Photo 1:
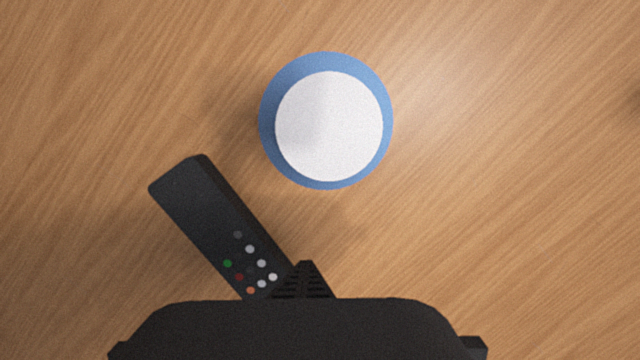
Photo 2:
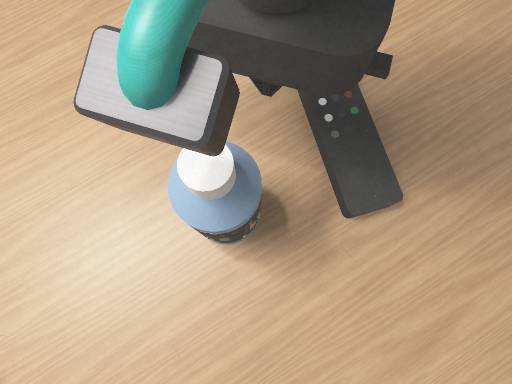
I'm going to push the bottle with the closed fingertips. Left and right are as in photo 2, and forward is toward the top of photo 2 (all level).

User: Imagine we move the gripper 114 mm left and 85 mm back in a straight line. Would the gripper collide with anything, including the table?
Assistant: Yes
